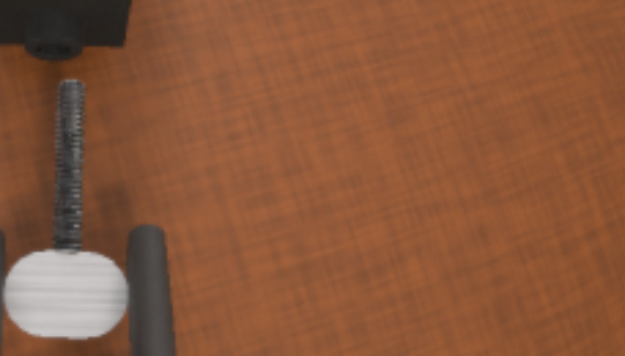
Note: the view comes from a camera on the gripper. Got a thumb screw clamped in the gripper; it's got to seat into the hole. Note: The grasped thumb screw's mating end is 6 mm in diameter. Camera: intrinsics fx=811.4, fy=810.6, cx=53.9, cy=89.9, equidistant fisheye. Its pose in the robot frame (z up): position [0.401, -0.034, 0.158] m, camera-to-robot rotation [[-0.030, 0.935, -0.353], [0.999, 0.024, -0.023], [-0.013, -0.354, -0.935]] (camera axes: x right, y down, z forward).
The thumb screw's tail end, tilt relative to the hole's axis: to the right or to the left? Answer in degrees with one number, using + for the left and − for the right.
0

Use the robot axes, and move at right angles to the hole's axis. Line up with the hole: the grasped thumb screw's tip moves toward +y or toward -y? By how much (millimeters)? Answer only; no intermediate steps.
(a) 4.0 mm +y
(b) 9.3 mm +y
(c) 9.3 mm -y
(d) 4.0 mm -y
d

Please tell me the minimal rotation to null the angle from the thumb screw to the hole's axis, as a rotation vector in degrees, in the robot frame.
[0, 0, 0]

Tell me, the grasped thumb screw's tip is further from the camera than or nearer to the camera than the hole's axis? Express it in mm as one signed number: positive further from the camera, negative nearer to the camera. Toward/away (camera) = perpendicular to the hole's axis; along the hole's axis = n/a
-1.5

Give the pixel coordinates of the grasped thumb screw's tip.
(71, 84)

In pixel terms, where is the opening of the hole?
(53, 50)

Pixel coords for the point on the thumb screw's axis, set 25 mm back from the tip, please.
(68, 205)

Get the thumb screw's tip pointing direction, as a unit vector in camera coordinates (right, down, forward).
[0.03, -0.94, 0.35]

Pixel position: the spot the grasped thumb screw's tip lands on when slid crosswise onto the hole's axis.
(52, 86)

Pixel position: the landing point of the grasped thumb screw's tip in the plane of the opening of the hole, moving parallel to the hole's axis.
(72, 48)

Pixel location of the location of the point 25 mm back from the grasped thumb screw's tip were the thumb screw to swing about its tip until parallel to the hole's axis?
(68, 205)
